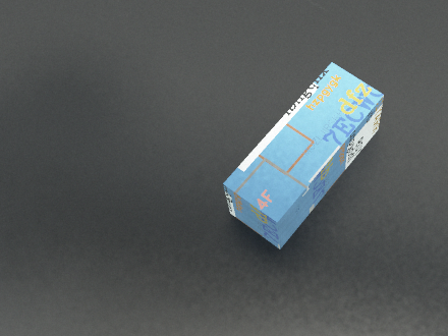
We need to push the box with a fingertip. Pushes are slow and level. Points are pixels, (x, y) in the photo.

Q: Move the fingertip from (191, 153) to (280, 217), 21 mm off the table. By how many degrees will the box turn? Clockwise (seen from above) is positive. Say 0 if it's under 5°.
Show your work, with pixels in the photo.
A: In the photo, it goes mostly right.
The center of mass is at (306, 154). Projected to the push's height, it's at (306, 144).
The push's line passes below the center of mass.
Pushing right, below the center of mass, turns it counterclockwise.
Answer: -46
